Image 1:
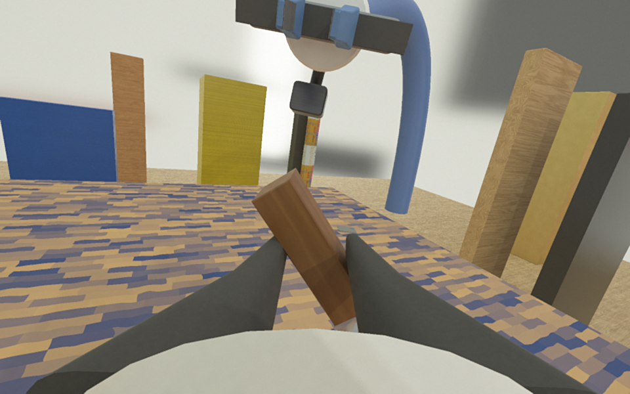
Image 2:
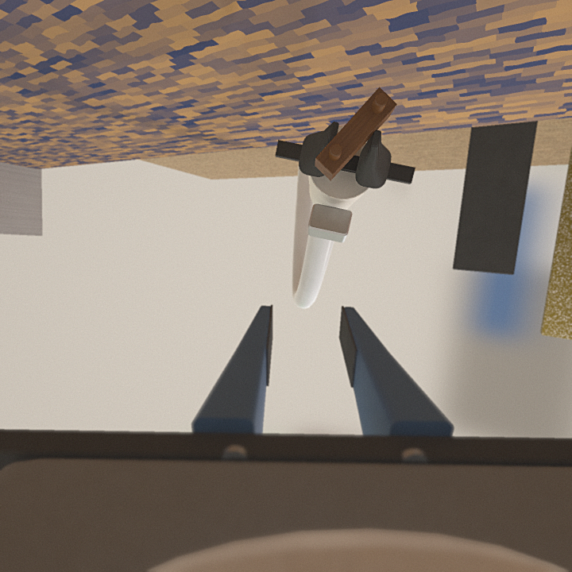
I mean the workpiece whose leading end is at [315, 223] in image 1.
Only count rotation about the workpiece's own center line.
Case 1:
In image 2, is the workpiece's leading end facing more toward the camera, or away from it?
toward
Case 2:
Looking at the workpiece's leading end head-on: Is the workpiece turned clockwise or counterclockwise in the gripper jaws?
clockwise
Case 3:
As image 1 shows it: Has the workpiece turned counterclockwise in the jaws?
yes
